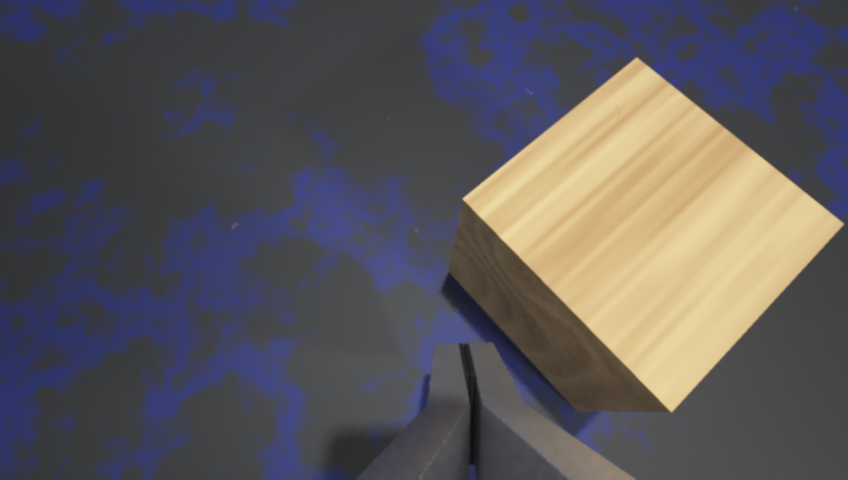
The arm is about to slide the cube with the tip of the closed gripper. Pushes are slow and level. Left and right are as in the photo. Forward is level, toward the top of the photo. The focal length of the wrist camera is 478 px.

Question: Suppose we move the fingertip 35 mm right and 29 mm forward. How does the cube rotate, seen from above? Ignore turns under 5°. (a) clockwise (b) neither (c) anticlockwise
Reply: b
